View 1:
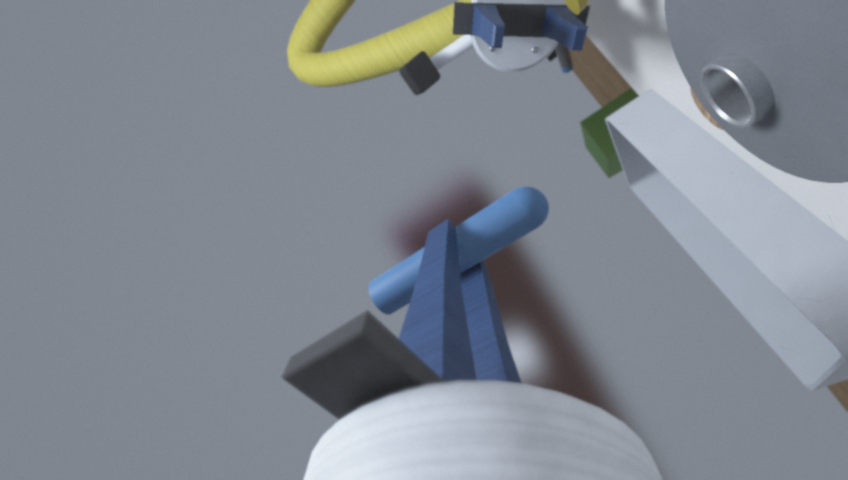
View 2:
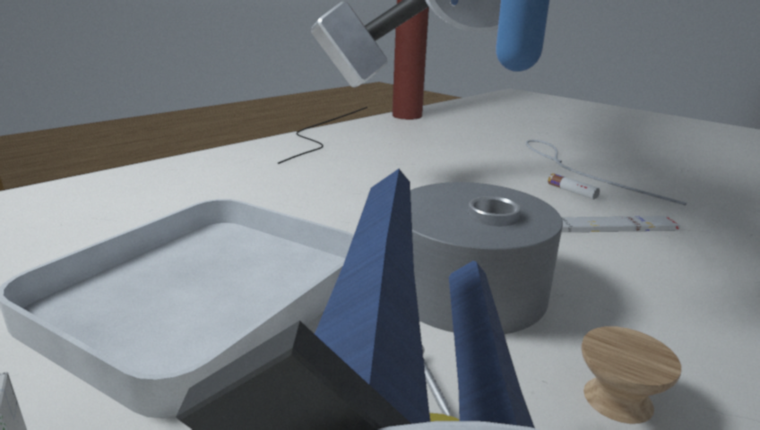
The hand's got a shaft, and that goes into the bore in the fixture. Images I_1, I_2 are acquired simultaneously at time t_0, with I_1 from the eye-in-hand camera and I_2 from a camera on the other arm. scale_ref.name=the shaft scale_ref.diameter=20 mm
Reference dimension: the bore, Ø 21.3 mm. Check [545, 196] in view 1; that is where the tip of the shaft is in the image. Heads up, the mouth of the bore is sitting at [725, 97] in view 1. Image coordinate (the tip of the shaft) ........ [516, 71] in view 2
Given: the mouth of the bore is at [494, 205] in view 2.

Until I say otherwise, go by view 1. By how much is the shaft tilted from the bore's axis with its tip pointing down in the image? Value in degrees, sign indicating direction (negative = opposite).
0

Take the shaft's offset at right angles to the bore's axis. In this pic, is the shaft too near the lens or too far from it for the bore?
Too far

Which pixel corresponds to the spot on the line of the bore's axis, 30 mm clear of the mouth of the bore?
[640, 148]

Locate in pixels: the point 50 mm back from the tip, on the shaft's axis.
[451, 254]

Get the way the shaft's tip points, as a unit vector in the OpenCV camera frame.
[0.79, -0.51, -0.34]

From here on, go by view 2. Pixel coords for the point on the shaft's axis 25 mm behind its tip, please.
[523, 11]

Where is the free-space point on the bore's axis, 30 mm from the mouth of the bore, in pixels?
[501, 148]

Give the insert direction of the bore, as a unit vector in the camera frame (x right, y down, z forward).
[-0.03, 0.91, 0.41]

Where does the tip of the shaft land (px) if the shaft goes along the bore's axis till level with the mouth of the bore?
[498, 211]

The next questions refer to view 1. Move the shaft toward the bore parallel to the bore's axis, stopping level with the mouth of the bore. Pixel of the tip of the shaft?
[710, 94]

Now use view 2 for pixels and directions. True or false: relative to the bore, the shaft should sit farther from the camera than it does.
True

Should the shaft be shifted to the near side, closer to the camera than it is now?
No
